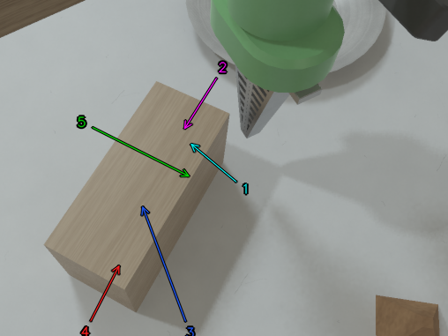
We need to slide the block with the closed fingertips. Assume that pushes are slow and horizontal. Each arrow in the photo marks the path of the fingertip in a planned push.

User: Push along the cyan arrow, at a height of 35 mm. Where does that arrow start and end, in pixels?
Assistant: From (236, 181) to (191, 144)

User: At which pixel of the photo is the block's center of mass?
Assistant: (146, 197)

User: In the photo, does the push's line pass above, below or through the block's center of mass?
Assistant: Above it

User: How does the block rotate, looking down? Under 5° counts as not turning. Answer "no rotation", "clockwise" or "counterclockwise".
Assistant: counterclockwise
